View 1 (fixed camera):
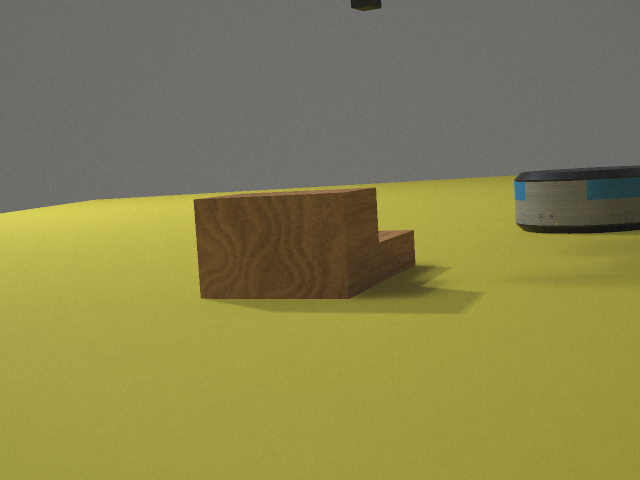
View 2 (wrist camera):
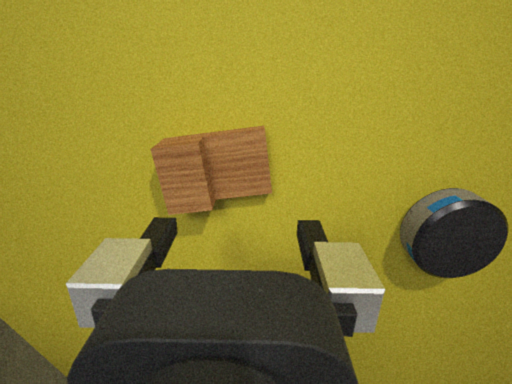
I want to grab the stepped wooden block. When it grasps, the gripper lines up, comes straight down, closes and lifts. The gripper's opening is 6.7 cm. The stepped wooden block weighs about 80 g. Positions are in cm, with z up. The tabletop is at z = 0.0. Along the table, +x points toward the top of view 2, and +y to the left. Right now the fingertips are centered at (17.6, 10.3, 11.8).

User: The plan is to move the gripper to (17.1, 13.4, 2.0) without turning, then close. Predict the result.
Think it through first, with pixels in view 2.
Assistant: Open fingertips: (170, 173) and (247, 174)
Their height above the table: 2.0 cm
Way in: a finger hits the stepped wooden block at (162, 175).
Answer: A finger hits the stepped wooden block on the way in.
